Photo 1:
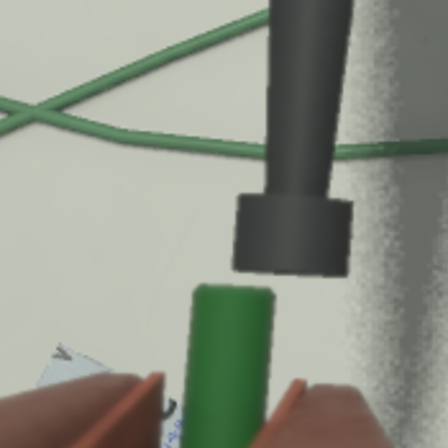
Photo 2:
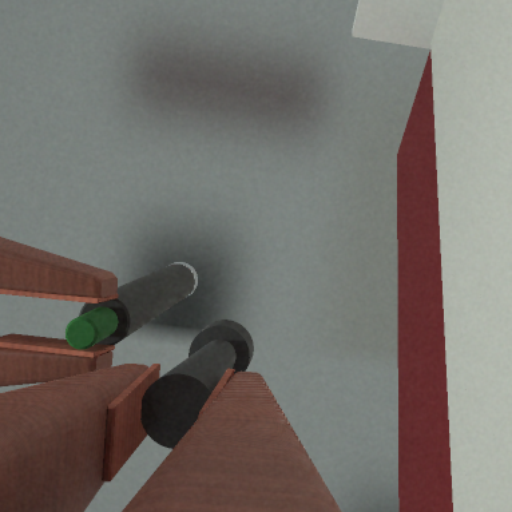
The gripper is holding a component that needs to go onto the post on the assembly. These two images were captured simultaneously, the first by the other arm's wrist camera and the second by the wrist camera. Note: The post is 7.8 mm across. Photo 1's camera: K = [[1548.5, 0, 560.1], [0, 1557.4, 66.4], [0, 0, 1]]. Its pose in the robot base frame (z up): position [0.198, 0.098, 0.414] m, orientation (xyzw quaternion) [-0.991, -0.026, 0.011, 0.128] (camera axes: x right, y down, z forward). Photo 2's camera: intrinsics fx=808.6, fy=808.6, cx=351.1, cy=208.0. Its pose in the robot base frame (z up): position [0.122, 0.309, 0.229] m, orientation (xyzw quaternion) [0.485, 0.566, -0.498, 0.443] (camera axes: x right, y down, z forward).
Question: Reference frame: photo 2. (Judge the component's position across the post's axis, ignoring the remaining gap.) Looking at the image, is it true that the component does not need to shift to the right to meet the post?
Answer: Yes
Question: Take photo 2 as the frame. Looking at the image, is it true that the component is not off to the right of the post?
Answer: No
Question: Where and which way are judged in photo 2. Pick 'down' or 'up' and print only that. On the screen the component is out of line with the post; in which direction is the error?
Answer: down
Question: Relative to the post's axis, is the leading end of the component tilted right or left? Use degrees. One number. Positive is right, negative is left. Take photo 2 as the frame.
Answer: 0
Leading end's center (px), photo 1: (290, 274)
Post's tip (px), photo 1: (235, 285)
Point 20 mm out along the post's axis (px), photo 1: (252, 77)
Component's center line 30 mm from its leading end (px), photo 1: (310, 22)
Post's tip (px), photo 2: (80, 333)
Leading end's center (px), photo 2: (224, 348)
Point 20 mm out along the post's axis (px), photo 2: (50, 350)
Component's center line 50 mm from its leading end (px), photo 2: (183, 404)
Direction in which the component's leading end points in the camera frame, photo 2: [-0.01, -0.02, 1.00]
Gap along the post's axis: 1.9 mm
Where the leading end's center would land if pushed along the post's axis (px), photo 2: (226, 346)
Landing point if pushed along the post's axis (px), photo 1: (288, 291)
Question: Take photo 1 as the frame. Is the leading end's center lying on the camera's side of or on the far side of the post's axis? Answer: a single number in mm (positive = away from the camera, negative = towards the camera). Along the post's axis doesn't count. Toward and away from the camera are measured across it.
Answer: 34.0
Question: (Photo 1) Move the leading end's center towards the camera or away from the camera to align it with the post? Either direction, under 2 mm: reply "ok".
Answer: Towards
